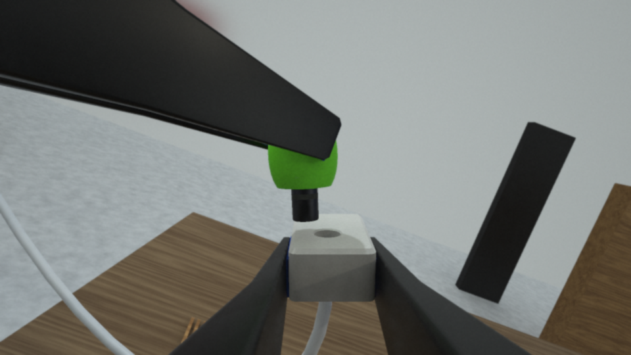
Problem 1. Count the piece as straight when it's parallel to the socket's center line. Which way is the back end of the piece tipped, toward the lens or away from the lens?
Away from the lens

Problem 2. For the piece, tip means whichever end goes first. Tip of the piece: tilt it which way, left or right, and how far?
2° to the left

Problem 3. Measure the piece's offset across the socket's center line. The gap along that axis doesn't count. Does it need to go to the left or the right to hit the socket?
right

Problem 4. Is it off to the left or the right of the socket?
left
